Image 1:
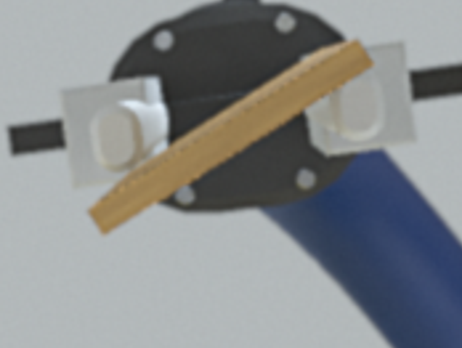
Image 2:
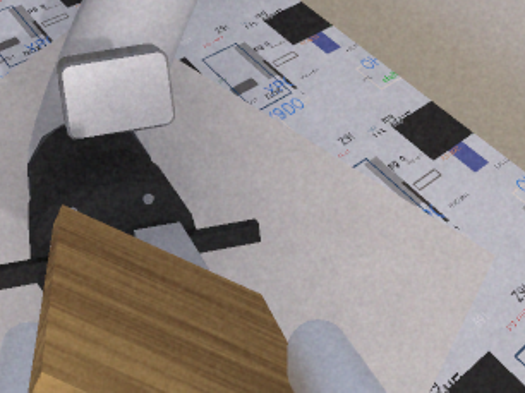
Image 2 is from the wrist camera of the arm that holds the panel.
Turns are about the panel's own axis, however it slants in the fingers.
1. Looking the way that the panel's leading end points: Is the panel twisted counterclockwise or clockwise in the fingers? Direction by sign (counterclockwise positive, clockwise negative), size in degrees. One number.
-25
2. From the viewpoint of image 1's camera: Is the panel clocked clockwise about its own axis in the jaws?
no
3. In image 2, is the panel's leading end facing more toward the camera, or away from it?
away
